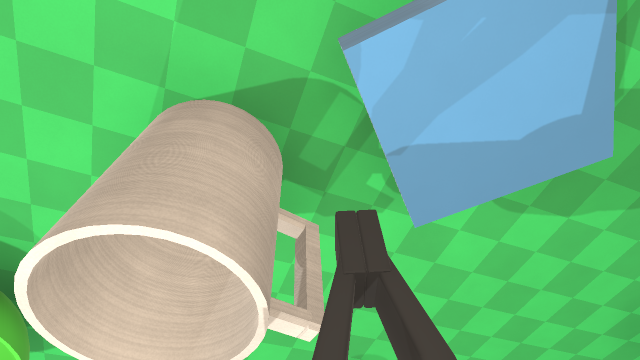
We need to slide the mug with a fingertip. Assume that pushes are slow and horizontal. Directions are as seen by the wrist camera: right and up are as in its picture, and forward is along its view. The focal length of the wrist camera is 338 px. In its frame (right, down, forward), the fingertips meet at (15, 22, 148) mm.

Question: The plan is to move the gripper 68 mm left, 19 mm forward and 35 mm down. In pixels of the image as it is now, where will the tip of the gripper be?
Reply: (213, 294)

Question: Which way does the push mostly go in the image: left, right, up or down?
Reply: left

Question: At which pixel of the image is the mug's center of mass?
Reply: (206, 216)

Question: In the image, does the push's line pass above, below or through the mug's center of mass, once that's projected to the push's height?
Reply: Below it

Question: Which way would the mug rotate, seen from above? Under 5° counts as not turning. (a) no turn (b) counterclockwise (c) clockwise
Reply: c
